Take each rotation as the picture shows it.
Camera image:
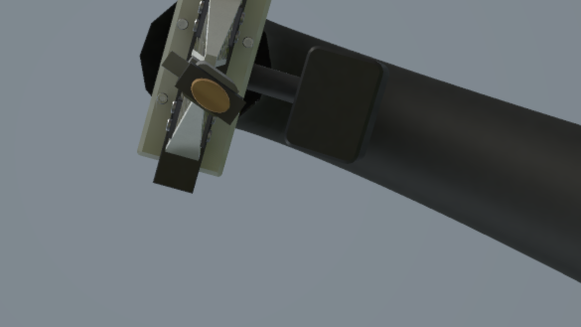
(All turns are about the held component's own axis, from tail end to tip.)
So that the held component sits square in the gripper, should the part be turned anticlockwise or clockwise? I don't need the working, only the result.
Anticlockwise

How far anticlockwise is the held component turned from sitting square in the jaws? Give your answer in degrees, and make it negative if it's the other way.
-19.7
